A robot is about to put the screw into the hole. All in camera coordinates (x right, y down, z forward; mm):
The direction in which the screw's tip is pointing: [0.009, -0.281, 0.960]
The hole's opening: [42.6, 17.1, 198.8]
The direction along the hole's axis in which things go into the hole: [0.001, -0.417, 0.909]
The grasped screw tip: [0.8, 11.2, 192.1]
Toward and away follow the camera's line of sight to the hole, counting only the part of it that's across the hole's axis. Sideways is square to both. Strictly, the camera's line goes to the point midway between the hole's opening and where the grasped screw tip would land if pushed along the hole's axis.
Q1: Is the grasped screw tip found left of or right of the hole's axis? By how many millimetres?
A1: 38.9 mm left
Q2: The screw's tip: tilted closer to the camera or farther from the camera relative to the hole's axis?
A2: farther
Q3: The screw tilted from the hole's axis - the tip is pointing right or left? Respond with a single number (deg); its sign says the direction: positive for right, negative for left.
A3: -1.4
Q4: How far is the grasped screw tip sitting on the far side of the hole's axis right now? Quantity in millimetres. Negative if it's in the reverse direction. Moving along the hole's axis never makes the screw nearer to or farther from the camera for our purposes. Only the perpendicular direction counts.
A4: -17.2
